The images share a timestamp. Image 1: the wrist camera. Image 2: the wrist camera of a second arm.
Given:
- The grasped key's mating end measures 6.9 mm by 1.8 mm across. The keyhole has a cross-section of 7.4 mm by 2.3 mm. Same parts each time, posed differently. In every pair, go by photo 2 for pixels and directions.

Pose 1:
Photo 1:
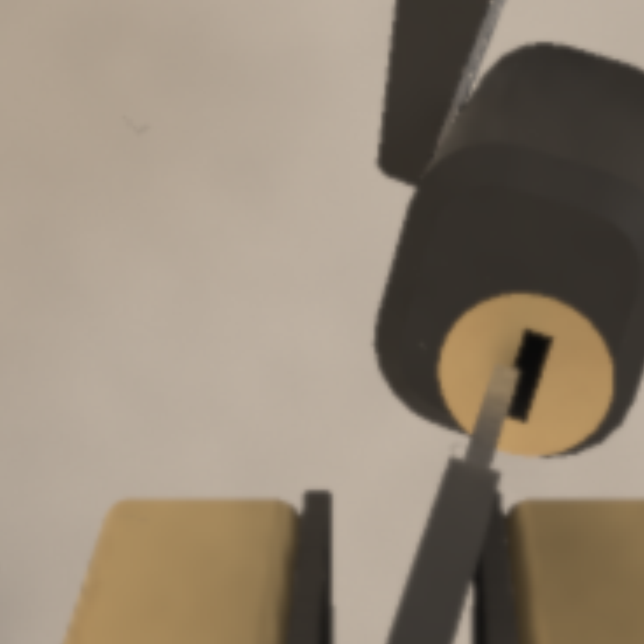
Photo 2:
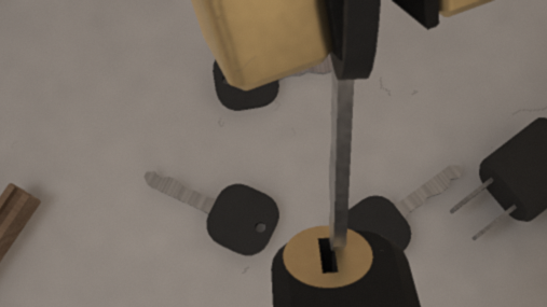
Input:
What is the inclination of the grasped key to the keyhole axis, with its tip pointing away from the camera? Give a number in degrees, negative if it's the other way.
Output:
0
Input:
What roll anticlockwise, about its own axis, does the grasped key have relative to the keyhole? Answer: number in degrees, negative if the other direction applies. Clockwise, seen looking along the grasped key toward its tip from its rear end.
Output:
0
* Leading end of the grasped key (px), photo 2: (336, 245)
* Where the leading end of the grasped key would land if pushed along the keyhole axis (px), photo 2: (336, 245)
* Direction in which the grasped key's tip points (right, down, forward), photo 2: [0.01, 0.70, 0.72]

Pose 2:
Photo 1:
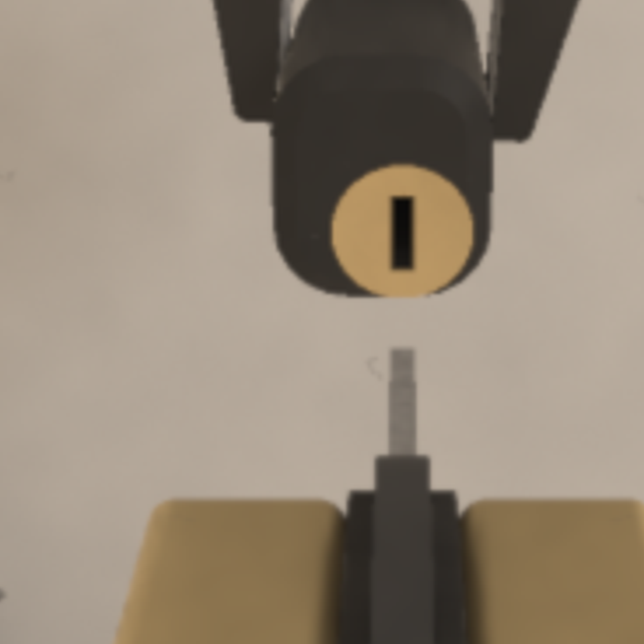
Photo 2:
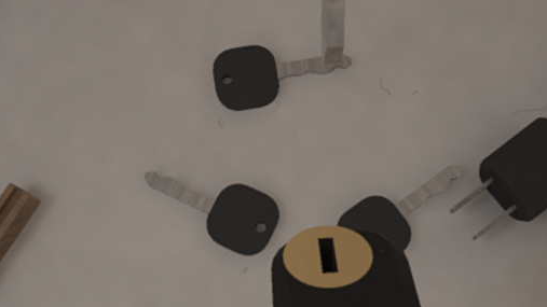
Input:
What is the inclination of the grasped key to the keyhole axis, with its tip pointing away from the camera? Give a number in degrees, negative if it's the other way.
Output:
0
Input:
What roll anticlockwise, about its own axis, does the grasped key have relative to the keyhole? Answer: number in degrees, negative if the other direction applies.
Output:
0
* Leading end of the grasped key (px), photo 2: (331, 59)
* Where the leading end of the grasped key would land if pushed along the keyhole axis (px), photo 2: (327, 255)
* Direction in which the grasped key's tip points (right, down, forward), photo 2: [0.01, 0.70, 0.72]

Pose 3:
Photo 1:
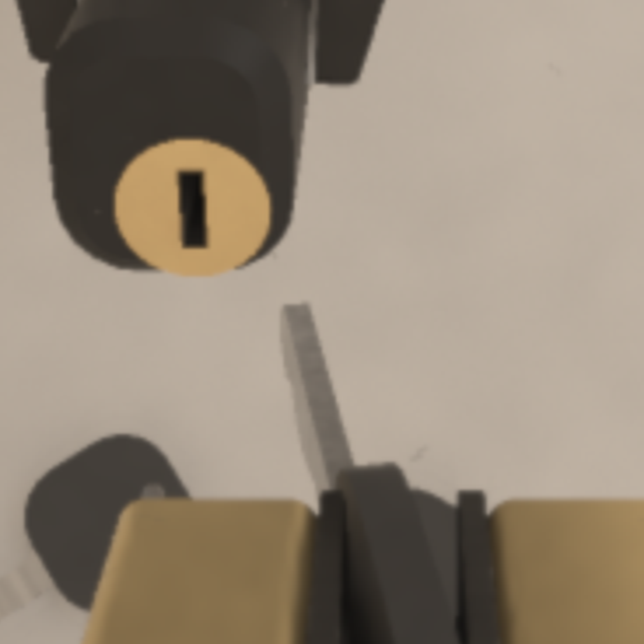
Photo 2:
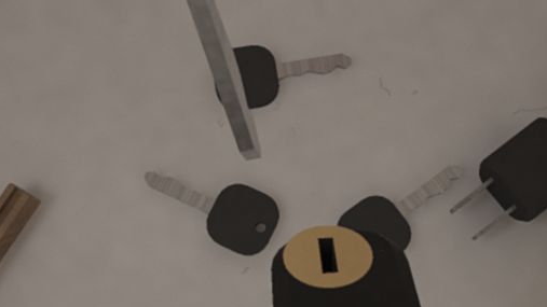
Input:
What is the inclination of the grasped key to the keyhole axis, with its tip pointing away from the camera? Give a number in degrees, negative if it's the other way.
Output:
1
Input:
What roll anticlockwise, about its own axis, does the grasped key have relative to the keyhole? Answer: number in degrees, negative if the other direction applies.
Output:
0
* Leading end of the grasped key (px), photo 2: (253, 154)
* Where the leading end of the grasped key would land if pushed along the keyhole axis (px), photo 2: (263, 258)
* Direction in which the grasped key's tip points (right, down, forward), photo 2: [0.20, 0.67, 0.72]

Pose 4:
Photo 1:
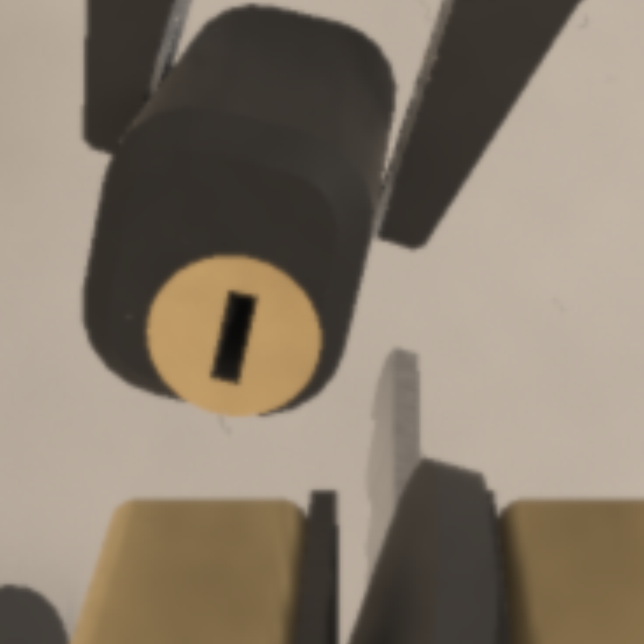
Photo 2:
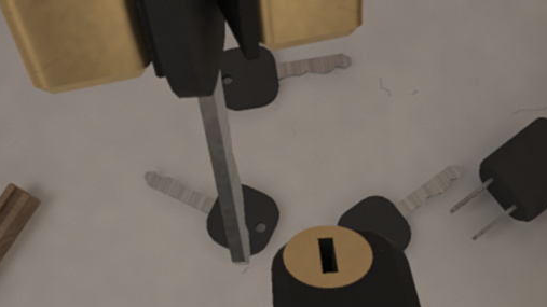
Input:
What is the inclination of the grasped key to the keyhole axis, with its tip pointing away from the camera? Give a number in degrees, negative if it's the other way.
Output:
0
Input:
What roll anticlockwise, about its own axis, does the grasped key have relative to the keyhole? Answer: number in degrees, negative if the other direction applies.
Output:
-4
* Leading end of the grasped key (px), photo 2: (243, 259)
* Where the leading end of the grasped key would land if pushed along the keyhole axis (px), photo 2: (243, 260)
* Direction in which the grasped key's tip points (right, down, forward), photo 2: [0.06, 0.69, 0.72]

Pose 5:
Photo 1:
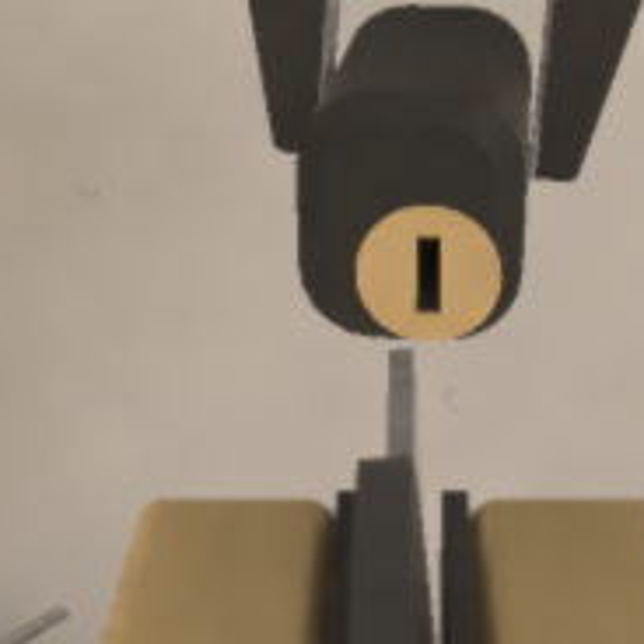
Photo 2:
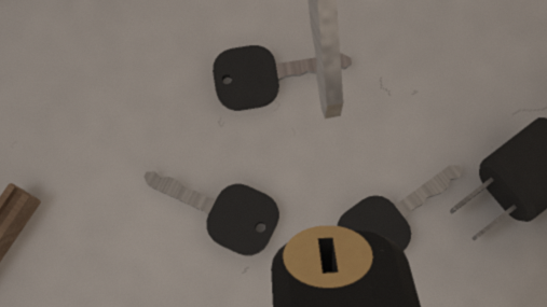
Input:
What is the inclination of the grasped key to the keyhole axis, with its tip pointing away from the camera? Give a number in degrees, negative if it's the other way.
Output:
0
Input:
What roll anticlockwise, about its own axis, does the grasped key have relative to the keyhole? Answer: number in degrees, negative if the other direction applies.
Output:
6
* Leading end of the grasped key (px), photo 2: (330, 112)
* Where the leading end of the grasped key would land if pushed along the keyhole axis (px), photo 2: (328, 262)
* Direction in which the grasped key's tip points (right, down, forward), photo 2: [0.10, 0.70, 0.71]
